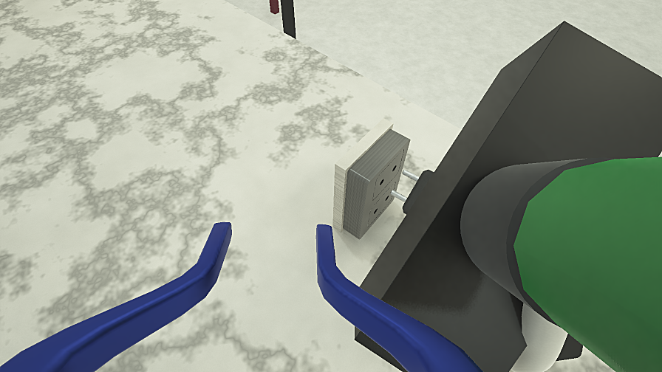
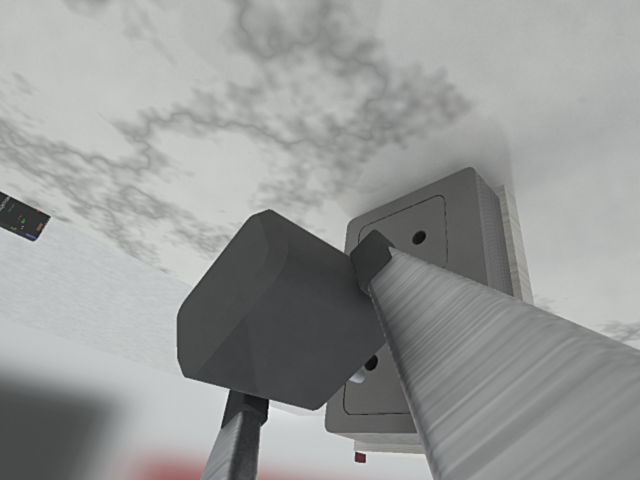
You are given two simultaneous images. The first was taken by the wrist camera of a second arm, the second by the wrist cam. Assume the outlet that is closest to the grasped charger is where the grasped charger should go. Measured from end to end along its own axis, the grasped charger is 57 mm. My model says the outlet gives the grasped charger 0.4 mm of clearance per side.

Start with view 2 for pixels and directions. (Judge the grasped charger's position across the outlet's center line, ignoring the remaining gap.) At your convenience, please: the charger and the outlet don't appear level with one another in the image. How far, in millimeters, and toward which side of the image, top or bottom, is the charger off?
Toward the bottom, 0.7 mm
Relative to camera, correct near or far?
Far
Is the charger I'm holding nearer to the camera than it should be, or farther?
It's nearer than it should be.
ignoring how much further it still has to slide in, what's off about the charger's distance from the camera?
it's too close
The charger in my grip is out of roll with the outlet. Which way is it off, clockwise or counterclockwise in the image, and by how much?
Counterclockwise, by 34°.
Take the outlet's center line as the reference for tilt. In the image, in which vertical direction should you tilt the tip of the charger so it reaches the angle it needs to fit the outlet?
Down
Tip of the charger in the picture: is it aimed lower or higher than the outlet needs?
higher
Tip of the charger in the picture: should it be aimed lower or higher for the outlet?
lower
